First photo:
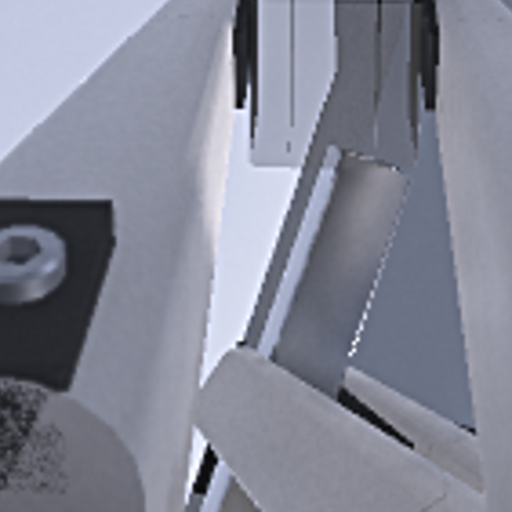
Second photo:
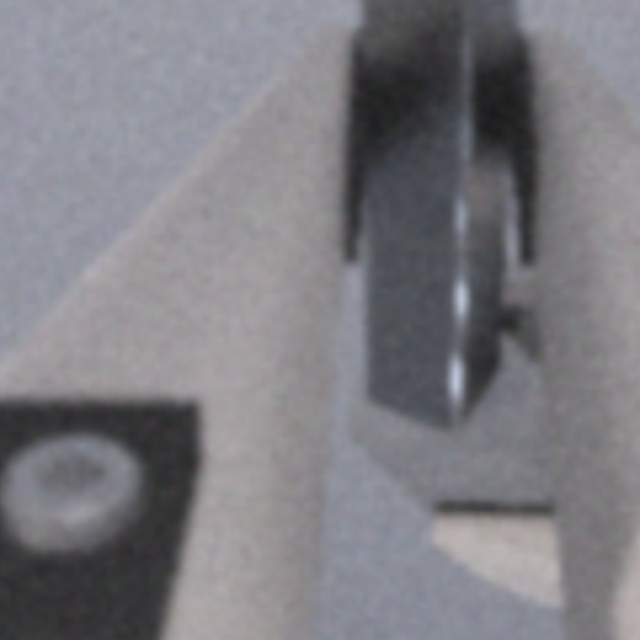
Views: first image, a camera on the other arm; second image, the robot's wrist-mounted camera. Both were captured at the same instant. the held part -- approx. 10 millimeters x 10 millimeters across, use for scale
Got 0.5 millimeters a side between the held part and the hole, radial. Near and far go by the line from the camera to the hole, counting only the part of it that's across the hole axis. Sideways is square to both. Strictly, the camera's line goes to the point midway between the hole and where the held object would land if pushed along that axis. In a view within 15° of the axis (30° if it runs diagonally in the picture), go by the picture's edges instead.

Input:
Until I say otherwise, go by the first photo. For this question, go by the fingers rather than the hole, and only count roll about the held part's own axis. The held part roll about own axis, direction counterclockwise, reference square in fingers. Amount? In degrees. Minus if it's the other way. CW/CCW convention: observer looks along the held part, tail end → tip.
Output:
-25
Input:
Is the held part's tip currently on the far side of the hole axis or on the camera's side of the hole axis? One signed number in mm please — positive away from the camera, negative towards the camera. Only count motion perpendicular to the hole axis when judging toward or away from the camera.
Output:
0.3
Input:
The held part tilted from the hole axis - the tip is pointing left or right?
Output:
Right
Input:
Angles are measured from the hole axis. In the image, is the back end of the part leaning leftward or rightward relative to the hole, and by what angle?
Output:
Leftward, 18°
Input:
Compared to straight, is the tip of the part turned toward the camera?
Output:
No
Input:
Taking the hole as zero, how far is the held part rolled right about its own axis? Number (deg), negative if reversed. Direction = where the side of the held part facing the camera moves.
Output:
7
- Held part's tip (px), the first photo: x=370, y=159
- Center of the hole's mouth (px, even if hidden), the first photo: x=333, y=136
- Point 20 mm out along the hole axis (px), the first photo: x=330, y=275
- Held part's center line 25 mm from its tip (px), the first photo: x=306, y=344
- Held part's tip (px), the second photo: x=433, y=382
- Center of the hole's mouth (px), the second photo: x=461, y=351
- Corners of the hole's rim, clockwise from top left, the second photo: x=427, y=299, x=524, y=304, x=497, y=407, x=398, y=398
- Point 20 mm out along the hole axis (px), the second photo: x=374, y=252
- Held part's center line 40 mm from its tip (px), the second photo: x=440, y=61
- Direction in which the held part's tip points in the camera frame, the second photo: [-0.01, 0.77, 0.64]
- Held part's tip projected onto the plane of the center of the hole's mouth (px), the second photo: x=447, y=397
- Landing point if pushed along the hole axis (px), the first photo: x=371, y=136
